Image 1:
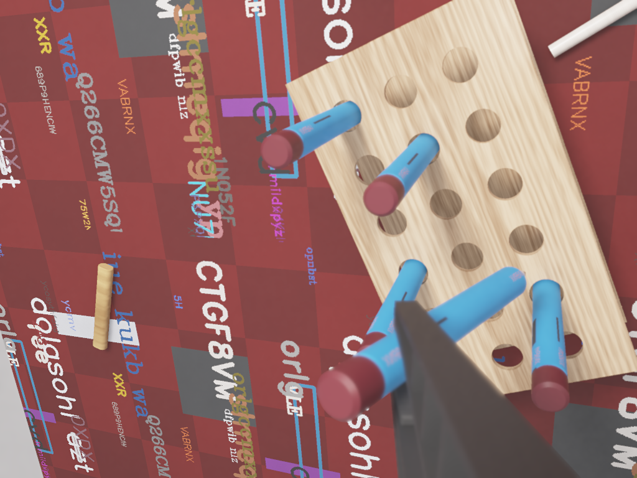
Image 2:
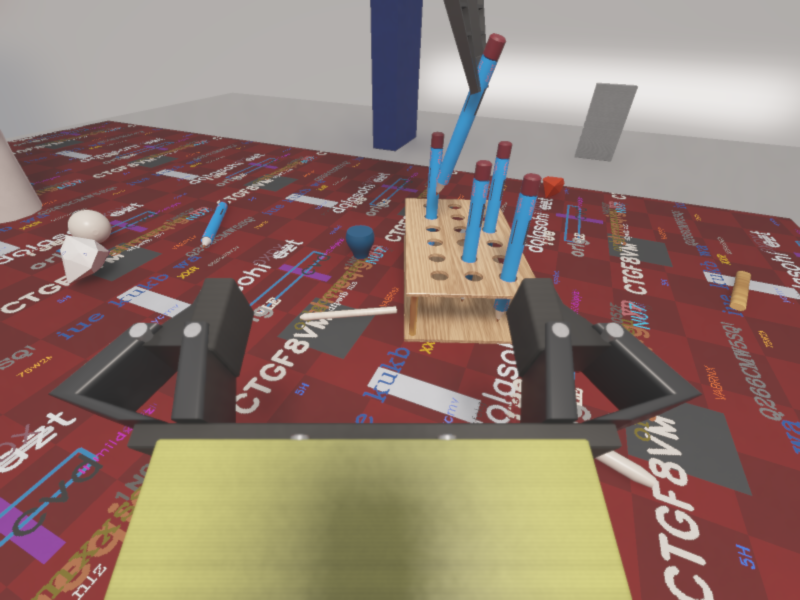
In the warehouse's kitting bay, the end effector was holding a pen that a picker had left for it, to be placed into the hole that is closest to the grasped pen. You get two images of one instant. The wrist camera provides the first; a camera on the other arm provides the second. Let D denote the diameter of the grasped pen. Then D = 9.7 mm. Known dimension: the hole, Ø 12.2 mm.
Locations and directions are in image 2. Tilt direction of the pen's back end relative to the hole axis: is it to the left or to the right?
Right
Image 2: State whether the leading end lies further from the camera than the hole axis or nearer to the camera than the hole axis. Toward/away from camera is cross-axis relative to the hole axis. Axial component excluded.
Further
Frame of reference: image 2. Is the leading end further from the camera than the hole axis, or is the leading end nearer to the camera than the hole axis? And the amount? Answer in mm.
Further, 1.1 mm
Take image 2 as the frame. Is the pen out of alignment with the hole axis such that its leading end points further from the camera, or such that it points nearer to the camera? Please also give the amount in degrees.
Further, 13.3°
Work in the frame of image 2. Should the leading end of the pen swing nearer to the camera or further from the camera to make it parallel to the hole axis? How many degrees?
Nearer, 13.3°
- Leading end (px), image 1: (524, 272)
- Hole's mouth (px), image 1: (526, 240)
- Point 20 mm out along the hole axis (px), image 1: (525, 260)
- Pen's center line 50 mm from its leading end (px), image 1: (461, 314)
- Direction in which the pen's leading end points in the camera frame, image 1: [0.61, -0.17, 0.78]
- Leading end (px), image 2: (436, 195)
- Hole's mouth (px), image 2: (432, 228)
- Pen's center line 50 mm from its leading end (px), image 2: (460, 133)
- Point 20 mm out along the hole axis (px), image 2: (435, 205)
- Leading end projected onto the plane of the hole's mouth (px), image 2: (433, 228)
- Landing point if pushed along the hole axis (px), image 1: (525, 243)
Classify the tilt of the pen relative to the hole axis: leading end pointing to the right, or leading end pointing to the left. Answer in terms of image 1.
Right
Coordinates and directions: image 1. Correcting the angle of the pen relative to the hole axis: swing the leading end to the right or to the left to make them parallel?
Left
